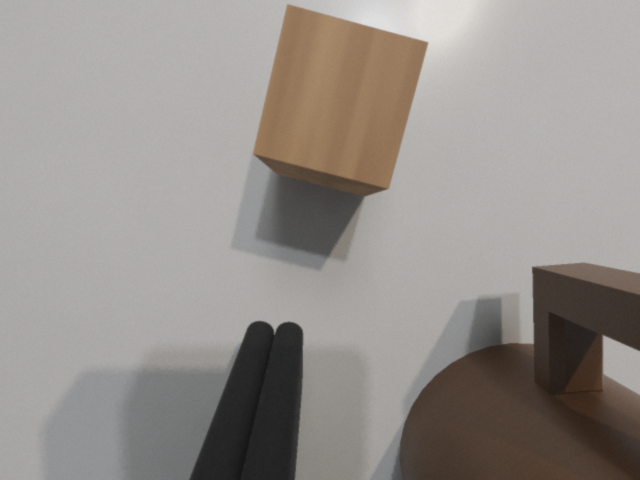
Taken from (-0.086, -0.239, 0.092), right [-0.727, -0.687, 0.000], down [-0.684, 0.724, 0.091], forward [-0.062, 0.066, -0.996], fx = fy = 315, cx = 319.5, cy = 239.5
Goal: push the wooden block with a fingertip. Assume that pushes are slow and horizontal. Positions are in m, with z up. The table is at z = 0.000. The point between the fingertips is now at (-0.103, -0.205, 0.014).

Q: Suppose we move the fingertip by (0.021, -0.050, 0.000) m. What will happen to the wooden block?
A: It slides, and turns counterclockwise by about 25° (seen from above).

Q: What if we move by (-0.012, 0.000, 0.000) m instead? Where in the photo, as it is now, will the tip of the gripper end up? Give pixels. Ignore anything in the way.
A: (311, 384)
